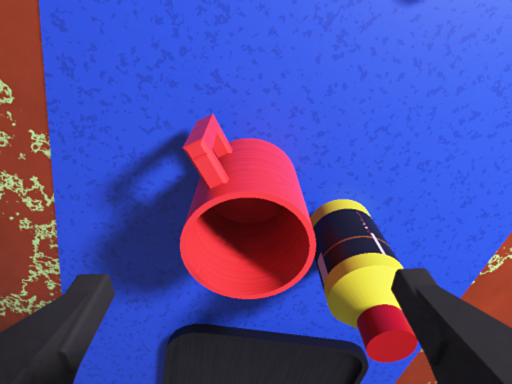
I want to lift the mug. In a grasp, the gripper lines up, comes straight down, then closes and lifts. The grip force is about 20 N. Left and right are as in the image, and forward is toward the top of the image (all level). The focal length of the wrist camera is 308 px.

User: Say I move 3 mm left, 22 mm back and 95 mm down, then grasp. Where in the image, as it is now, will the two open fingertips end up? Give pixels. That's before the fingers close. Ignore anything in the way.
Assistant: [176, 195] and [316, 193]

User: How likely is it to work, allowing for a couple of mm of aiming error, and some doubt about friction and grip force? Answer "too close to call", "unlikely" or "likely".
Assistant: too close to call

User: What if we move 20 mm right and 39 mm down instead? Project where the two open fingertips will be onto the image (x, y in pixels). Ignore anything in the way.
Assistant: [198, 214] and [402, 211]

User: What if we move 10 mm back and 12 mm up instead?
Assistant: [104, 341] and [401, 335]
